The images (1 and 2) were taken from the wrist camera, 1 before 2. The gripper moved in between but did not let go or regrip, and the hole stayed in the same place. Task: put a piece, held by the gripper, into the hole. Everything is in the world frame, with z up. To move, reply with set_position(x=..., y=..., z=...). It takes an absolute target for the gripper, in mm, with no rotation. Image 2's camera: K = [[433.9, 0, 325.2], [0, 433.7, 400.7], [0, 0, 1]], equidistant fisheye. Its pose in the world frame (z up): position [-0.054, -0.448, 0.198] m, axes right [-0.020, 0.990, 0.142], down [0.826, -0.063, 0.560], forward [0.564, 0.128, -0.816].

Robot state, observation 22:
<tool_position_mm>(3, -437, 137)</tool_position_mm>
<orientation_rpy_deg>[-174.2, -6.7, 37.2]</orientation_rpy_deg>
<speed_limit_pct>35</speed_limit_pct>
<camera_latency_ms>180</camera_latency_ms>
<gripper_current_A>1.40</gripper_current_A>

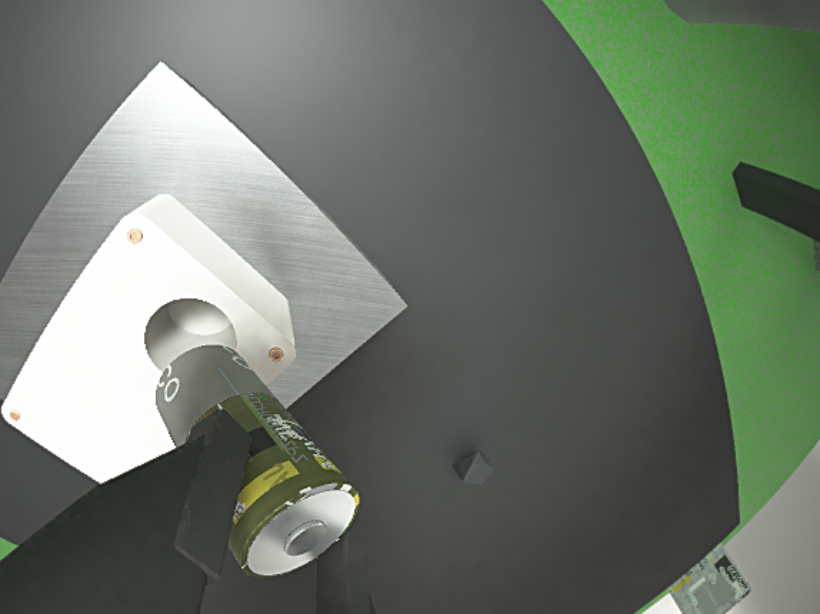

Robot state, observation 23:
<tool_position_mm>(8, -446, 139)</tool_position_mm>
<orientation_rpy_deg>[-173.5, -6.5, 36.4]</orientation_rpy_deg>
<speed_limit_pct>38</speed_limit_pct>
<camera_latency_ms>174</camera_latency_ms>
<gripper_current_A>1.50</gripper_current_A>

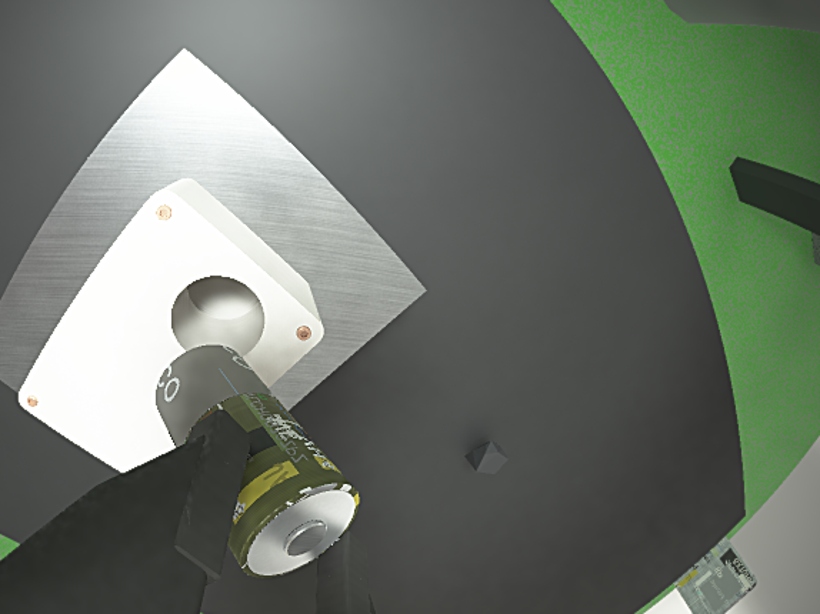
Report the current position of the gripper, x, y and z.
(8, -446, 139)
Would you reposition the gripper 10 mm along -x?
set_position(x=-2, y=-446, z=139)
